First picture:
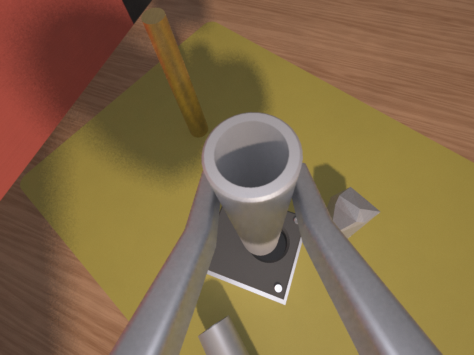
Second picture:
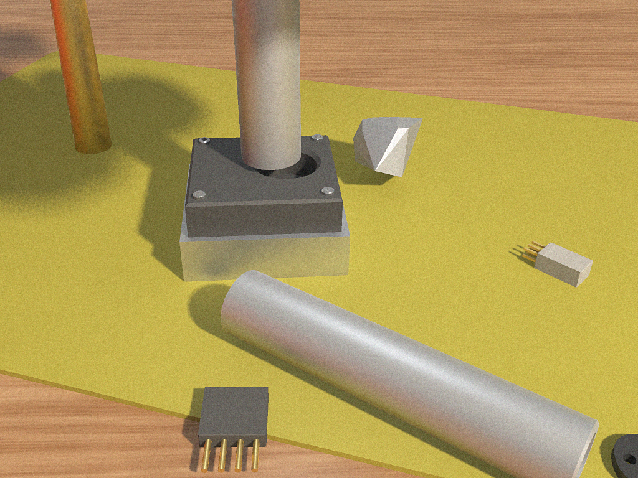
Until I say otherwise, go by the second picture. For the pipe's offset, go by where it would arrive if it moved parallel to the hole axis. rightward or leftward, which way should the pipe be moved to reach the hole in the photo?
rightward
